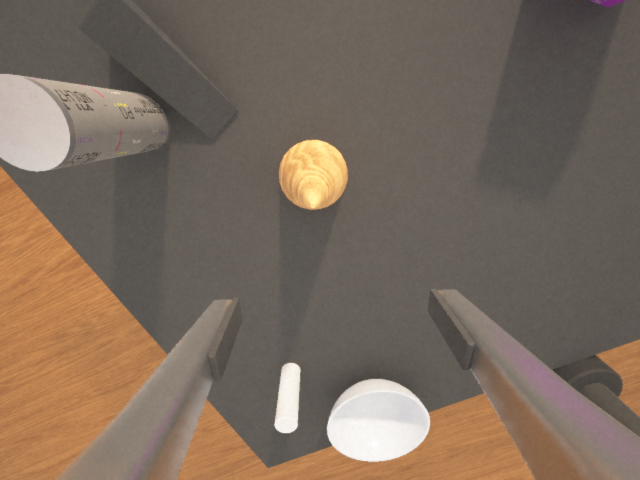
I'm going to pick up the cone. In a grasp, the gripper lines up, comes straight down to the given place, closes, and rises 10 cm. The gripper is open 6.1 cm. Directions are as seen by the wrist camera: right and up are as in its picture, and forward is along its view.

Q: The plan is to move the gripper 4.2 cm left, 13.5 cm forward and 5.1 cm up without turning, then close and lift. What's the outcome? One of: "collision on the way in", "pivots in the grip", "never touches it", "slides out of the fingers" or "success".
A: collision on the way in

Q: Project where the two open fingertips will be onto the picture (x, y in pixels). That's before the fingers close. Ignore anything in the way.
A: (233, 203) and (311, 199)

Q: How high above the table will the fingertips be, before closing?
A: 9.7 cm
